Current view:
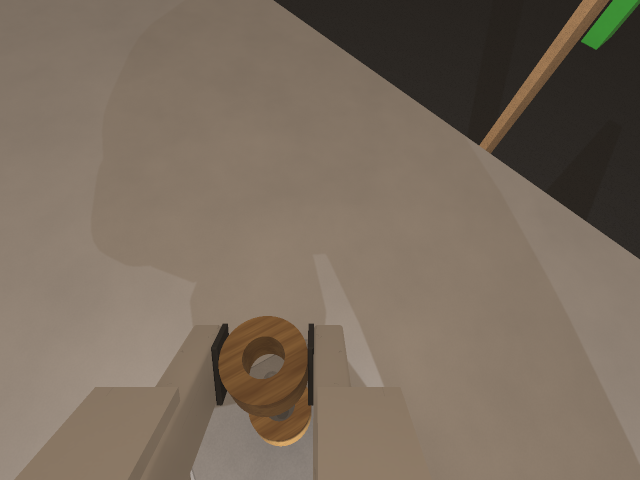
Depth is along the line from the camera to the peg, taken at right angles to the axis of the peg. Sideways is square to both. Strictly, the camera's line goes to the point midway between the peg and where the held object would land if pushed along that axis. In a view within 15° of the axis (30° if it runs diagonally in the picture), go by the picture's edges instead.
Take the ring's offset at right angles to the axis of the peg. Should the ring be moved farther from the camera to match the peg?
No
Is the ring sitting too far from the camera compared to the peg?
Yes
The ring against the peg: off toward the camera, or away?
away
